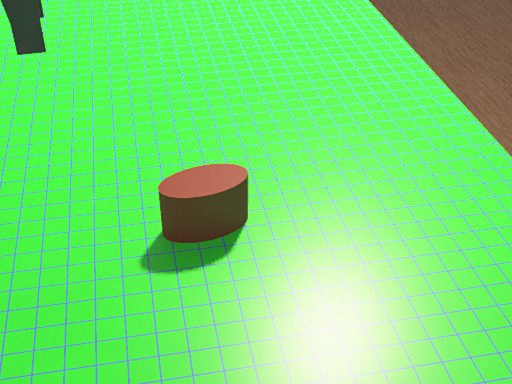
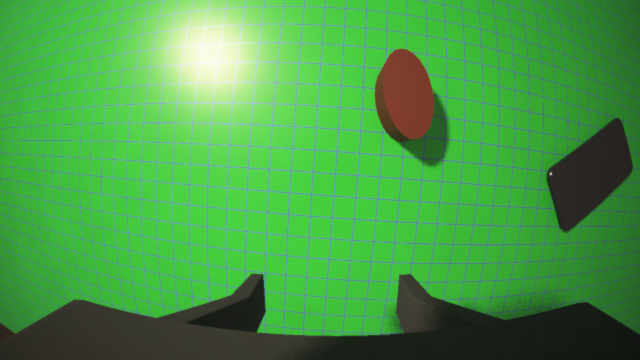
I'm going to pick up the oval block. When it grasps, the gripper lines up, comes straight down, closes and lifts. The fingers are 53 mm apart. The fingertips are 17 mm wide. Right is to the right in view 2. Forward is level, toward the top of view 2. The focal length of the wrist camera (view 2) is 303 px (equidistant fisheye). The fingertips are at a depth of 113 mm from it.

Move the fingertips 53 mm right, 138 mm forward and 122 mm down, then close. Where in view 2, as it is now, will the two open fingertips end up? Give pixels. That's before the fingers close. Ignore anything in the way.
(365, 51) and (429, 55)

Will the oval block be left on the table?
Yes
